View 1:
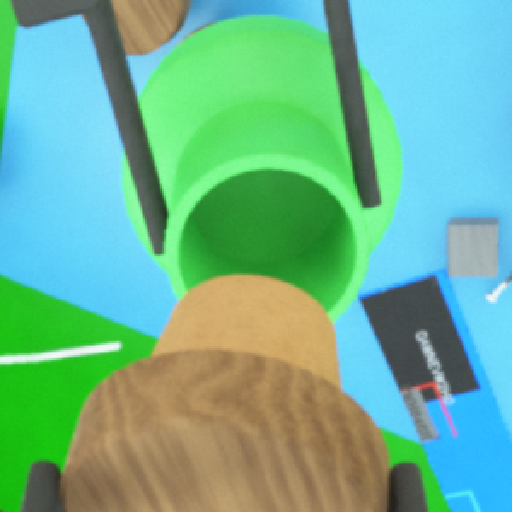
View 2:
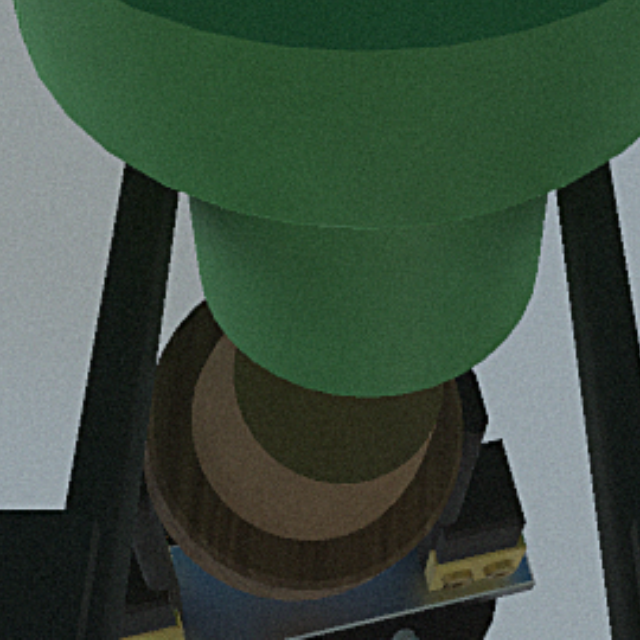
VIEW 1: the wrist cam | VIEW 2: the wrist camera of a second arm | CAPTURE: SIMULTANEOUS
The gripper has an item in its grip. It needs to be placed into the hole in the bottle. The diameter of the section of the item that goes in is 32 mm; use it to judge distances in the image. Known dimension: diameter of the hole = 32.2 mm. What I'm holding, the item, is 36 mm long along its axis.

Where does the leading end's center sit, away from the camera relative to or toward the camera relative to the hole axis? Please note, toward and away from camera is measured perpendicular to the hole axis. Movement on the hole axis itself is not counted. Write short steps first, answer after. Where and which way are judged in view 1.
View 1: leading end at [252, 338], hole at [267, 256]
View 2: leading end at [340, 374], hole at [368, 250]
Let g be the gap along the axis, d the offset away from view 1's camera, and s the offset to the right in view 1
s ≈ -3.3 mm
In view 1 it looks 12.5 mm out along the axis: 0.38 g + 0.93 d + 0.02 s = 12.5
In view 2 it looks 15.2 mm out along the axis: 0.6 g - 0.79 d - 0.12 s = 15.2
Solving: g = 27.6 mm, d = 2.2 mm
Answer: away
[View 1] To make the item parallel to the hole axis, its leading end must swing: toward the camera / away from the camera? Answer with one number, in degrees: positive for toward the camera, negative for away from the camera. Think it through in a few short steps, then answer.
If it were straight, the item would be seen about 27° from end-on
It's seen about 46° from end-on
Its tail end leans 46 - 27 = 19° away from the camera, so its leading end points toward the camera
Answer: -19
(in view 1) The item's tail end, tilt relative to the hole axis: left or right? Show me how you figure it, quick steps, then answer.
Leading end at [252, 338]
30 mm back along its center line: [225, 491]
If it were straight, that would be at [256, 440]
The difference has a component of 34.6 px left
At about 7.34 px/mm, that's 34.6 / 7.34 = 4.7 mm
Its tail end leans asin(4.7 / 30) = 9° that way, so its leading end points right
Answer: left
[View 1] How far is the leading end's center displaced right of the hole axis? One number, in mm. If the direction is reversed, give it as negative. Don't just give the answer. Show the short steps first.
Leading end at [252, 338], hole at [267, 256]
Gap along the axis ≈ 27.7 mm
Pushed straight in, it lands at [249, 269]
Its miss has a component of 18.2 px left
Scale that way ≈ 5.54 px/mm
Offset = 18.2 / 5.54 = 3.3 mm
Answer: -3.3
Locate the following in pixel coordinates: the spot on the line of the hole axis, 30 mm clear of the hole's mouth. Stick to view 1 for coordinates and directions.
[272, 330]
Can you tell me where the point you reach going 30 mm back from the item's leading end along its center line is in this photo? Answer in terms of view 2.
[301, 428]
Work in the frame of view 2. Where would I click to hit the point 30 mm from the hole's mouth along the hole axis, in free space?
[369, 396]
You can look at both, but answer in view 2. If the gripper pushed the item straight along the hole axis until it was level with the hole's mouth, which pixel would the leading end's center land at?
[335, 237]
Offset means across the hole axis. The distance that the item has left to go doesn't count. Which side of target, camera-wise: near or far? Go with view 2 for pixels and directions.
Far.
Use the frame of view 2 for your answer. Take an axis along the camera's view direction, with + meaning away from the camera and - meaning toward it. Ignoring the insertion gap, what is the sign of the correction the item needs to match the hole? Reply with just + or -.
-
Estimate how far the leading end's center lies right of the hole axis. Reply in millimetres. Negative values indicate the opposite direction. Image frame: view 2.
-3.6
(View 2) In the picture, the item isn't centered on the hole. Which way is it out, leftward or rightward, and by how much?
Leftward, 3.6 mm
